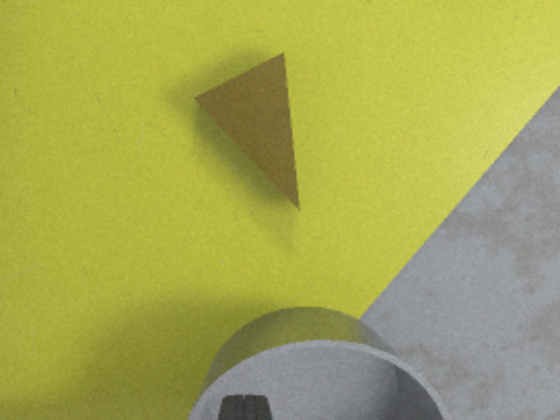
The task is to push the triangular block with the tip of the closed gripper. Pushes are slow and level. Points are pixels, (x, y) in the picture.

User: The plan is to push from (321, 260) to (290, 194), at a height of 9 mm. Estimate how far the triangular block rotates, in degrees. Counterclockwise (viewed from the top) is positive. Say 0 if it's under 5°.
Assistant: 0
